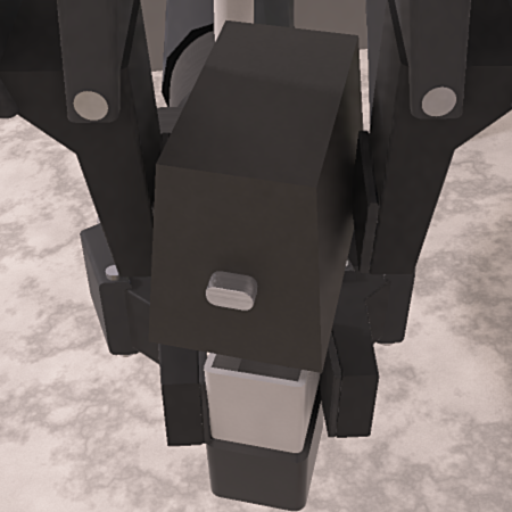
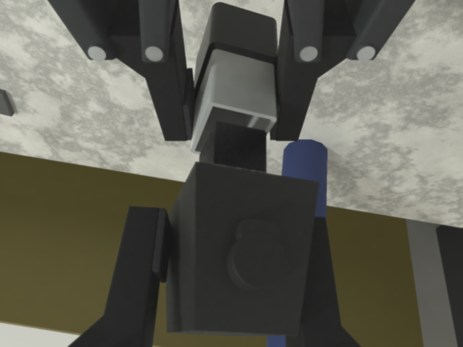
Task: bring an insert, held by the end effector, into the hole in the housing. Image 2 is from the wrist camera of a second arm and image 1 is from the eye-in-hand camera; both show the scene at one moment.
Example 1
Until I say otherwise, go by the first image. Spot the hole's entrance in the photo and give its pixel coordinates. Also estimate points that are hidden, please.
(267, 333)

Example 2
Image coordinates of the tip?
(267, 320)

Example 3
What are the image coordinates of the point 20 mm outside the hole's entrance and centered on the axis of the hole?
(266, 261)

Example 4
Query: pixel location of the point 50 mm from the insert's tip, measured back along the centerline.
(266, 125)

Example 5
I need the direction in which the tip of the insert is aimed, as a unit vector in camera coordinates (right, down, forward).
[0.01, 0.60, 0.80]

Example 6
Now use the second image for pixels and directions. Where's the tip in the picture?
(231, 141)

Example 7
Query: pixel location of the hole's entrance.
(230, 136)

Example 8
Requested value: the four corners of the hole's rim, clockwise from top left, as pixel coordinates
(212, 106), (271, 119), (245, 161), (194, 150)

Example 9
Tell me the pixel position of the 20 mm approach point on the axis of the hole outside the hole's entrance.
(228, 190)

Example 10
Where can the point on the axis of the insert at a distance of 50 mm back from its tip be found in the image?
(223, 309)

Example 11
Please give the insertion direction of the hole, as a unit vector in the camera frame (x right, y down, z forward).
[0.03, -0.85, 0.52]

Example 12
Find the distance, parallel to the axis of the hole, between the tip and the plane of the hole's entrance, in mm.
2.8 mm

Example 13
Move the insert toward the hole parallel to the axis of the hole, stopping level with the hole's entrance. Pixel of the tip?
(231, 134)

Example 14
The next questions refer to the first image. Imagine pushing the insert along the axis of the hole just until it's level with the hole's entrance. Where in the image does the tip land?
(267, 330)

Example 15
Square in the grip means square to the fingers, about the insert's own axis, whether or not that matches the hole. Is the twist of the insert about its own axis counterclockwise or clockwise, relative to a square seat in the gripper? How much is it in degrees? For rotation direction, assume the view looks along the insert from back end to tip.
Clockwise, 13.2 degrees

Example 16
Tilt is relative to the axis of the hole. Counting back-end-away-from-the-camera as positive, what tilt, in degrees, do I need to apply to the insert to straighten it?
7.2 degrees

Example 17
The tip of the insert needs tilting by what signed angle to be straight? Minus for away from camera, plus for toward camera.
+7.2°

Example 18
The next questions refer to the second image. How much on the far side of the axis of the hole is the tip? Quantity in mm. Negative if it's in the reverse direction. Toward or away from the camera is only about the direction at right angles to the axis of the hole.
-1.1
